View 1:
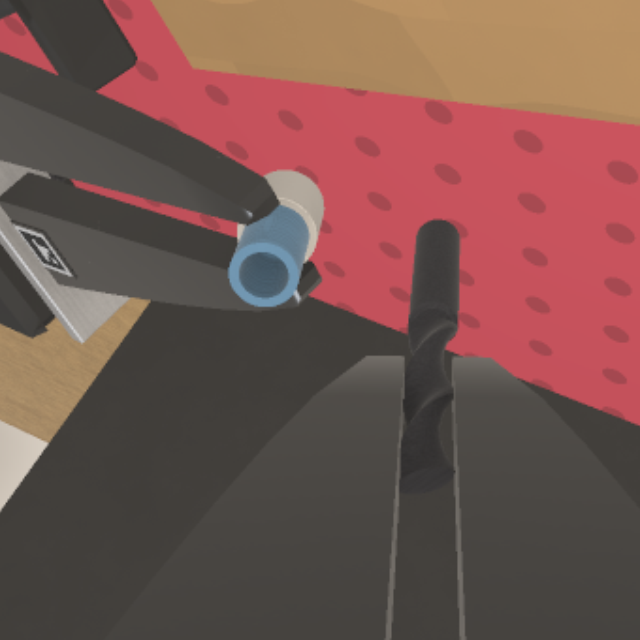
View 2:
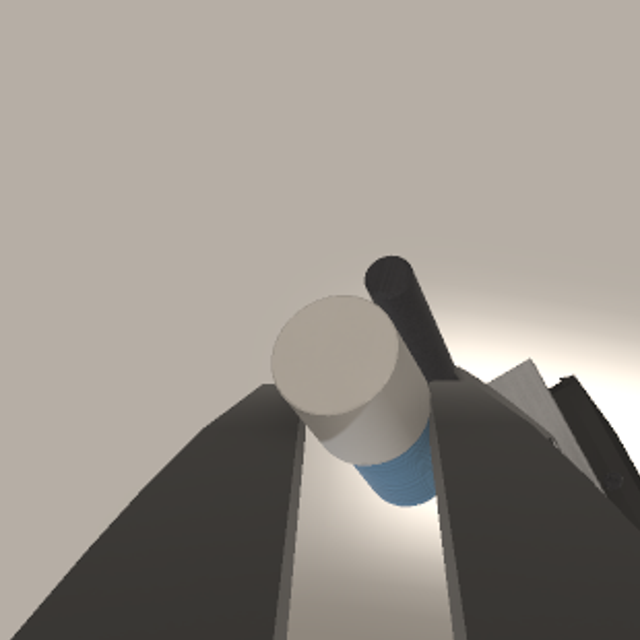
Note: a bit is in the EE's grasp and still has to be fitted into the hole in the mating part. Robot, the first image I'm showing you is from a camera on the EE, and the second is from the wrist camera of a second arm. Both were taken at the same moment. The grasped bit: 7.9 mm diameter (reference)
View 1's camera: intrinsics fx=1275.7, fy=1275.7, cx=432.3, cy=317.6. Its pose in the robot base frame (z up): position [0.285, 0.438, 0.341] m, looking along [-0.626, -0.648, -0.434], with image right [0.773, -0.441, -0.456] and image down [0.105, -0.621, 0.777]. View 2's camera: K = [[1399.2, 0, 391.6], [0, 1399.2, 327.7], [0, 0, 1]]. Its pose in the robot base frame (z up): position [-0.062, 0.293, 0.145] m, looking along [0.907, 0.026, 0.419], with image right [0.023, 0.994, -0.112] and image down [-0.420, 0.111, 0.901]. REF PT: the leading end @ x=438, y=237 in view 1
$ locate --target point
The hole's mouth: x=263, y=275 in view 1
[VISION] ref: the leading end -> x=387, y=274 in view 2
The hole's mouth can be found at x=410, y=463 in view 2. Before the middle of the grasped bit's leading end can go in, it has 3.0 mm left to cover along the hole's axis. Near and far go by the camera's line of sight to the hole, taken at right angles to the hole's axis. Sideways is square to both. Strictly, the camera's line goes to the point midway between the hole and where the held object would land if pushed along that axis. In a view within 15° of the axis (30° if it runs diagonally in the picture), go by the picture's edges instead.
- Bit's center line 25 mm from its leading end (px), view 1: x=434, y=299
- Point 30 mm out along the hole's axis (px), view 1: x=240, y=347
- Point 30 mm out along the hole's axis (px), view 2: x=455, y=529
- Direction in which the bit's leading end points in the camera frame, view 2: [-0.23, -0.47, -0.85]
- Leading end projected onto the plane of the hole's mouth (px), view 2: x=382, y=265
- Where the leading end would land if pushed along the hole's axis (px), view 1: x=438, y=231
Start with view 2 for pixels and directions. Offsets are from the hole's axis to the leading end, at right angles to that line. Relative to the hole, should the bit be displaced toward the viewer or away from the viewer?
Toward the viewer
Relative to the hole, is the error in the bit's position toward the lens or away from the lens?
Away from the lens
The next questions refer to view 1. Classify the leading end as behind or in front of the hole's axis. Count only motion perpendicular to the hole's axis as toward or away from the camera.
In front
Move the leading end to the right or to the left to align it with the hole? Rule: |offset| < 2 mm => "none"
Left
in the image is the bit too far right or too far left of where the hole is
too far right
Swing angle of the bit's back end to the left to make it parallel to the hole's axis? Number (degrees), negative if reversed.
-0.6
